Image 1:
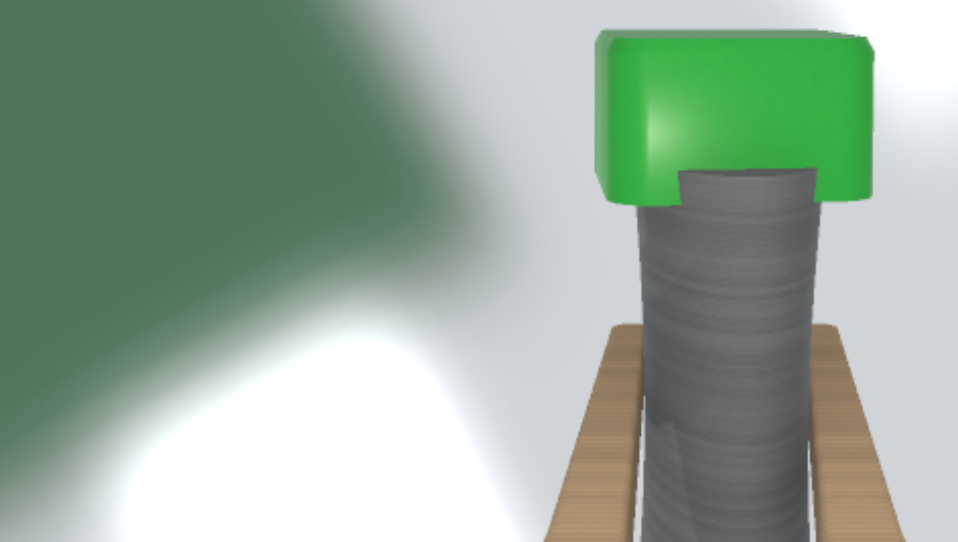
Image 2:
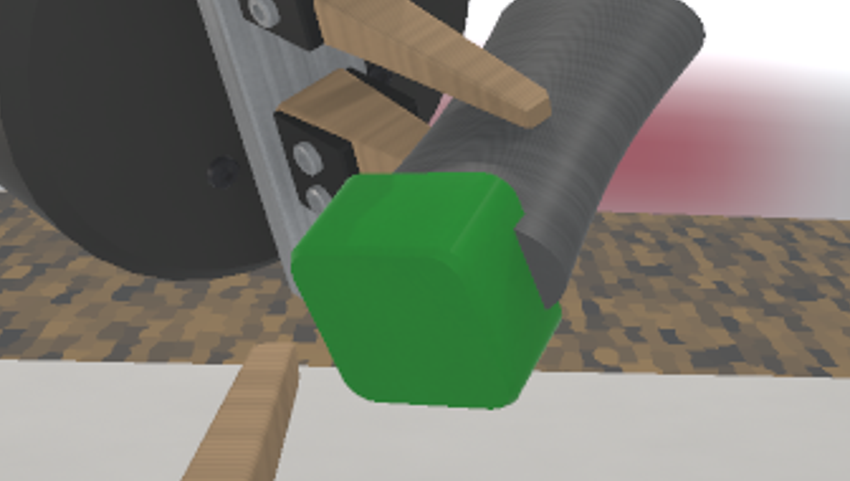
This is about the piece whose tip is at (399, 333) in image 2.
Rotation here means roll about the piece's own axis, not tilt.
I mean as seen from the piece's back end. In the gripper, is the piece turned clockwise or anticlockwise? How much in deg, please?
9° clockwise

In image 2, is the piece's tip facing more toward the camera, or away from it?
toward

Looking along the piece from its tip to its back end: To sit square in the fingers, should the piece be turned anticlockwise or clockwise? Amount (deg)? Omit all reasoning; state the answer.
9° clockwise
